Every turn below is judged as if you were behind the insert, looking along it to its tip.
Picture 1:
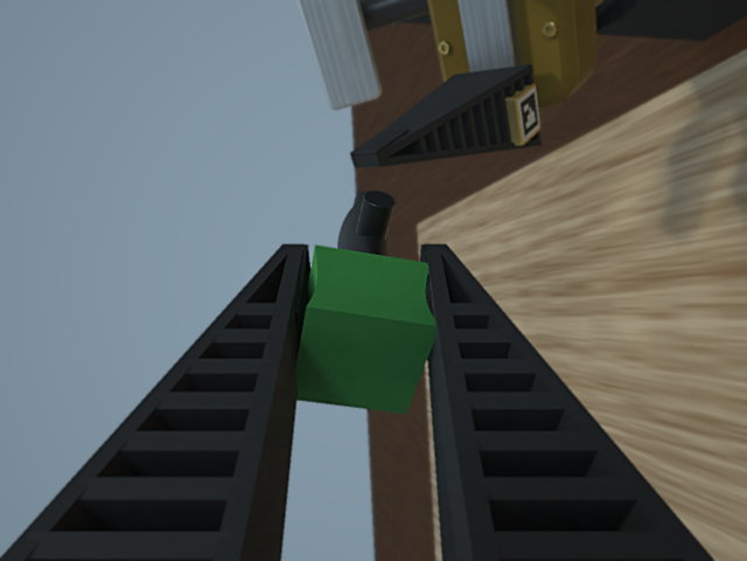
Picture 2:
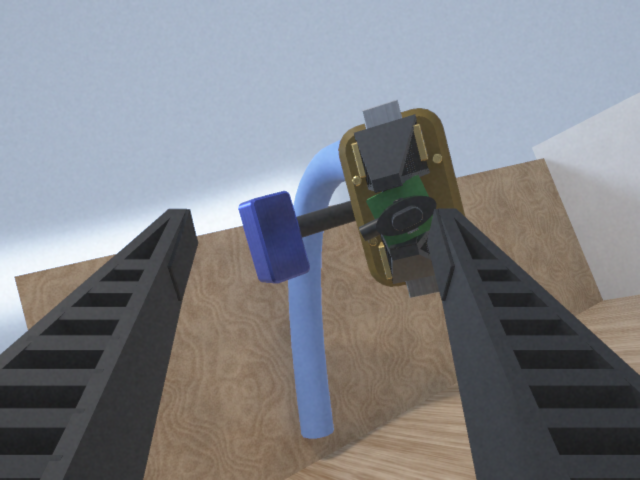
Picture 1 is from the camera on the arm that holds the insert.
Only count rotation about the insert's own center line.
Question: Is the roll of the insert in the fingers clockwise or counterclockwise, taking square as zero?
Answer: Clockwise
